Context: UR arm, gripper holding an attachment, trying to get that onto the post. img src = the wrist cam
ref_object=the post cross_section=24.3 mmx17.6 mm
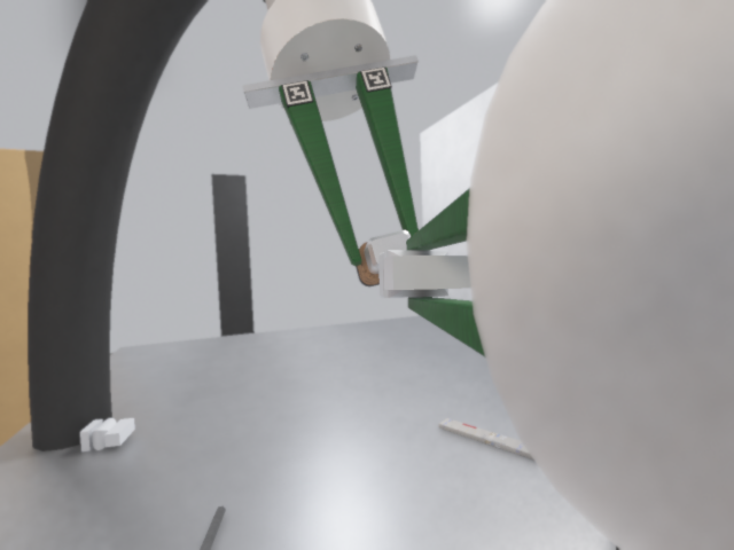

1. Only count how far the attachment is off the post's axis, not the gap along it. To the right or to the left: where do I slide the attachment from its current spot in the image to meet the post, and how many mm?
To the left, 7 mm

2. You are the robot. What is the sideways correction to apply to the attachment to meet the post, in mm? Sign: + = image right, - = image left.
-7 mm

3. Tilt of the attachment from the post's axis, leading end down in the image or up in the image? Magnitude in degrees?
up, 9°

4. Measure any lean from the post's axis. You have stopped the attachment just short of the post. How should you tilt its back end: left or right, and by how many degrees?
Left, 5°

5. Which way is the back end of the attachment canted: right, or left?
It's canted right.

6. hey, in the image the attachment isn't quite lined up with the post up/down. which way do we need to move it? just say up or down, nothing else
up

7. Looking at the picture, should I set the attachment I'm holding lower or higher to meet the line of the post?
higher

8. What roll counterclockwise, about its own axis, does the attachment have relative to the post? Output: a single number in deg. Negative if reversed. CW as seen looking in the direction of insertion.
-13

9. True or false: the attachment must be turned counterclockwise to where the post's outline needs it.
True

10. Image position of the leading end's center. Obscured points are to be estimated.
[406, 274]

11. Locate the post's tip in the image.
[392, 248]

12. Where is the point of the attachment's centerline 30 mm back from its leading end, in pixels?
[428, 272]

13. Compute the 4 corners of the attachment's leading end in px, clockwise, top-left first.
[378, 252], [433, 252], [434, 295], [379, 297]

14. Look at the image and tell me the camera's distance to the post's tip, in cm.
19.0 cm

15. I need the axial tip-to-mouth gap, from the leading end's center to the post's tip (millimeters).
3 mm

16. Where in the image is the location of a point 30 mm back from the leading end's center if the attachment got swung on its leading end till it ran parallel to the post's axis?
[422, 262]

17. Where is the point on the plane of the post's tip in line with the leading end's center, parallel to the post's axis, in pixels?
[405, 275]

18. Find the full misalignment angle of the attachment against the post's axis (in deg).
10°
